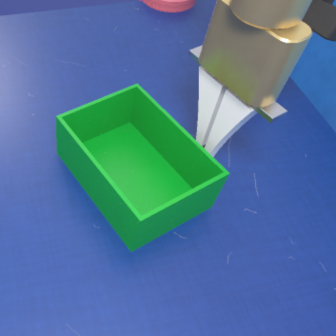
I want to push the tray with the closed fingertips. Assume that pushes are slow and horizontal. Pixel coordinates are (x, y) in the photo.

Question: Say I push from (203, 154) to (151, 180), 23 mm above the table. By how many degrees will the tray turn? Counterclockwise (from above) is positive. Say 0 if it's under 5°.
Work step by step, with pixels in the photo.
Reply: In the photo, it goes mostly left.
The center of mass is at (133, 166).
The push's line passes below the center of mass.
Pushing left, below the center of mass, turns it clockwise.
Answer: -13
